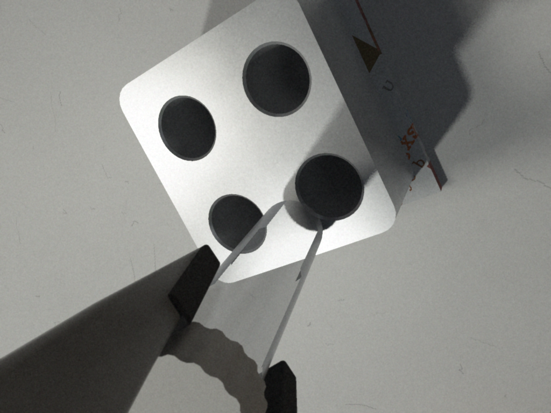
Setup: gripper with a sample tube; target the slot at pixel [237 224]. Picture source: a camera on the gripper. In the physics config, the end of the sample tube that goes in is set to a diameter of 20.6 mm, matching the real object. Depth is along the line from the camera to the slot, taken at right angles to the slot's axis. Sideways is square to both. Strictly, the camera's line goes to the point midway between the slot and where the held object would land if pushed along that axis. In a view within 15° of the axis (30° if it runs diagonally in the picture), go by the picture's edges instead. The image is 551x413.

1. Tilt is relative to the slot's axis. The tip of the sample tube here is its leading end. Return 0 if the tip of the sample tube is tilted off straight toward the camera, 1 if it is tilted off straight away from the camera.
1
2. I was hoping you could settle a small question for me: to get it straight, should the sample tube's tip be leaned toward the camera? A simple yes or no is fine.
Yes
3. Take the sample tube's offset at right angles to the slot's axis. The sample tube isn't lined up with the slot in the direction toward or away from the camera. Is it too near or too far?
Too near
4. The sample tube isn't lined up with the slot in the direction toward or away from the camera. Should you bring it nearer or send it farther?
Farther
